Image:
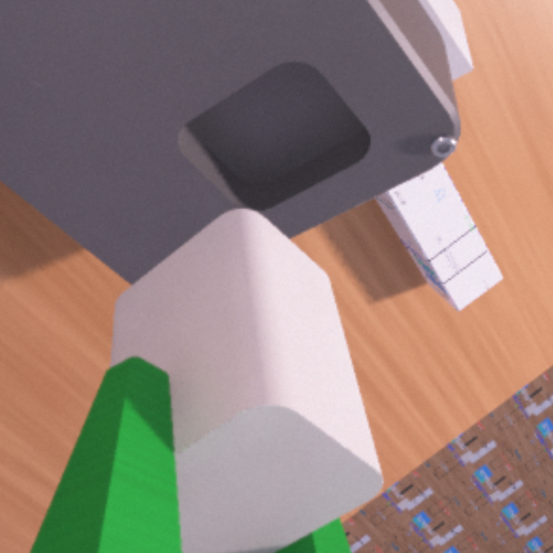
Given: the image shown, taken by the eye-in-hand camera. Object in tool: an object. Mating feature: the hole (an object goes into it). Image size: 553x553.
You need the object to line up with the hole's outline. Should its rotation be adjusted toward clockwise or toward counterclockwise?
It should be adjusted toward clockwise.

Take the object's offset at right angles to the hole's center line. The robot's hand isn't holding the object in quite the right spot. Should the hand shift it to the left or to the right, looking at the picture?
It should shift it to the right.

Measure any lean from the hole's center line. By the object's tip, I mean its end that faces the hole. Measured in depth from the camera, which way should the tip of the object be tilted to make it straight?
Toward the camera

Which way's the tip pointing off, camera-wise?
Away from the camera.

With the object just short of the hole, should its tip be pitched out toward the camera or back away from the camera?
Out toward the camera

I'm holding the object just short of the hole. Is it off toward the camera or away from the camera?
It's off toward the camera.

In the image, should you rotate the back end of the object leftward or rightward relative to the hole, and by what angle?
Leftward, 9°
